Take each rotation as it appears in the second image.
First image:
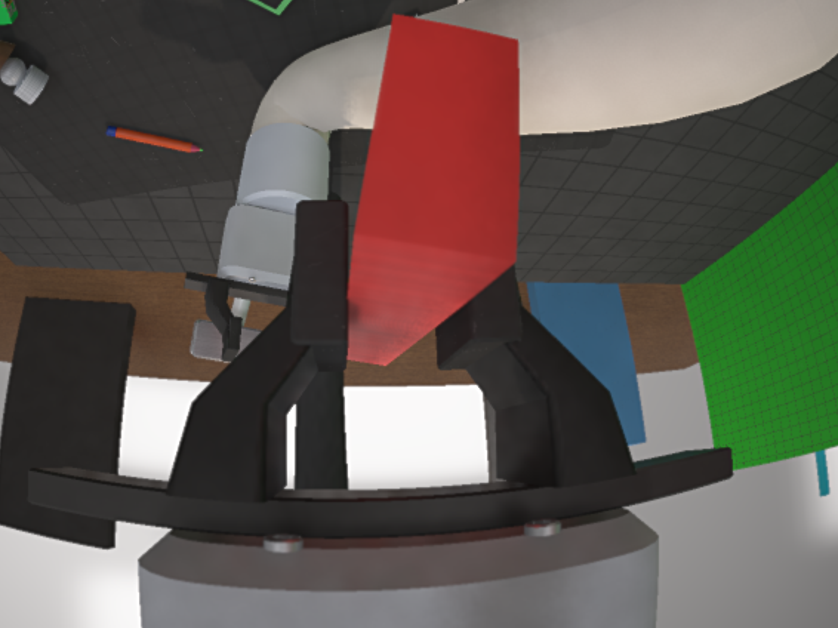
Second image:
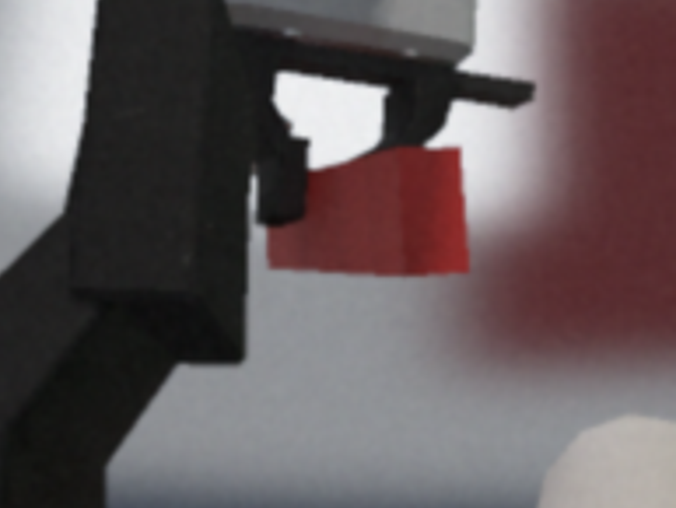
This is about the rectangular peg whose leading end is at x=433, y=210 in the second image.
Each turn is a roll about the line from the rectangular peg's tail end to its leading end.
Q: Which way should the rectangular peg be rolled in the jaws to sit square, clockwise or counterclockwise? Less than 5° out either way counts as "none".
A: clockwise

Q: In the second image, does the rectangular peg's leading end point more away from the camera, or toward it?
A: toward
